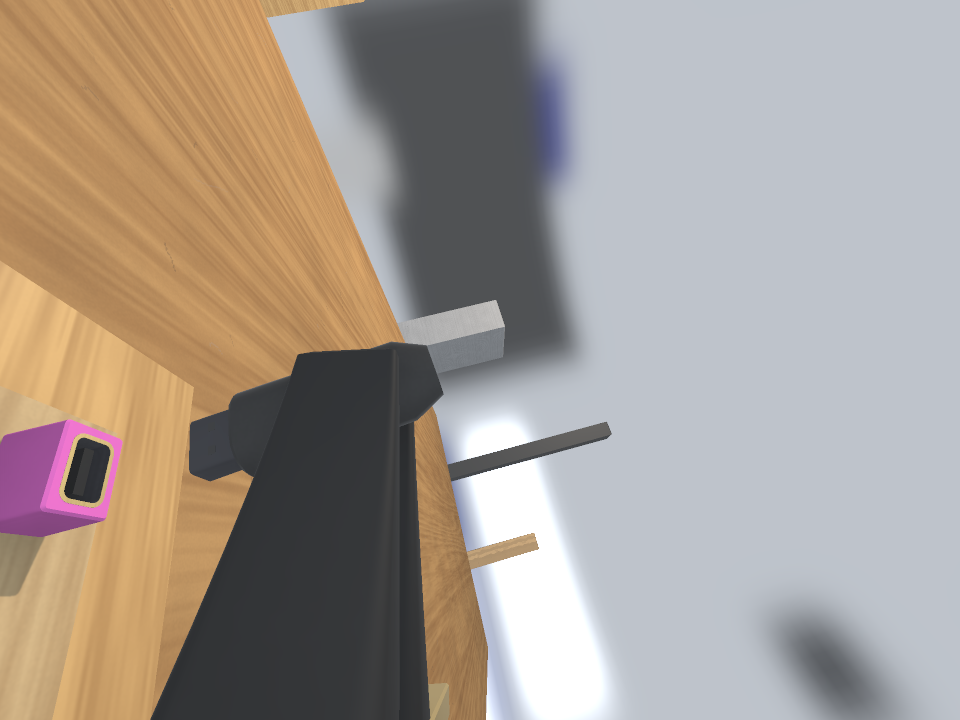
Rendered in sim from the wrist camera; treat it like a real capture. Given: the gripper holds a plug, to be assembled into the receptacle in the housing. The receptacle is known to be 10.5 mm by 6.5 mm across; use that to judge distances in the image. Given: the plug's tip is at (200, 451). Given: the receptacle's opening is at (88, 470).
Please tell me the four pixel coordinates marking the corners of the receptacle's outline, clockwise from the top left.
(79, 435), (111, 447), (98, 504), (61, 497)
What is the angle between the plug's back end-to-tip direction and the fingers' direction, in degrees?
107°
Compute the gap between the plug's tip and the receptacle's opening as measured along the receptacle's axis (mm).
18.5 mm
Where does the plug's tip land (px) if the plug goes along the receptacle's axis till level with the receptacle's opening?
(89, 479)
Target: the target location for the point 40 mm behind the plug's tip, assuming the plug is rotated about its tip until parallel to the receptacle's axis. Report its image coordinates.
(424, 394)
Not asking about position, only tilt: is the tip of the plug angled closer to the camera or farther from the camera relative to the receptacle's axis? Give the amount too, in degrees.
Closer, 2°
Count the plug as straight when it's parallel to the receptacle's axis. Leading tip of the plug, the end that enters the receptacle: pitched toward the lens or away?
Toward the lens
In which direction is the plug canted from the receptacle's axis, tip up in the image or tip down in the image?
Down
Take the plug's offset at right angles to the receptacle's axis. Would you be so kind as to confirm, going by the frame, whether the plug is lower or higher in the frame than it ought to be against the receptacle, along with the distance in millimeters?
Lower, 1.6 mm
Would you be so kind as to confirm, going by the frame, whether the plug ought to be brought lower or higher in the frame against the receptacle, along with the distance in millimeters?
Higher, 1.6 mm
